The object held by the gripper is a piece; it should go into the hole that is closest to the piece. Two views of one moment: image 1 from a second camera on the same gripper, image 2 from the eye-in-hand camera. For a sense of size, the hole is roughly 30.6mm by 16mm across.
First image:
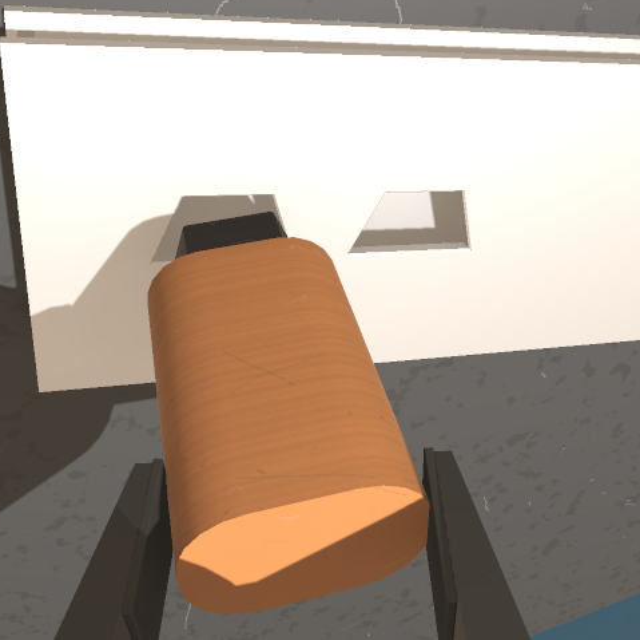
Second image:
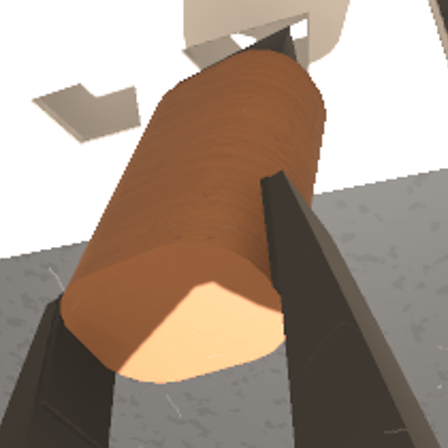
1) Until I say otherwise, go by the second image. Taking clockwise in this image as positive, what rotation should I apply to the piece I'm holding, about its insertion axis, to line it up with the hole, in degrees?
+10.4°

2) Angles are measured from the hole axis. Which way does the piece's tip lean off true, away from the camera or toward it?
Away
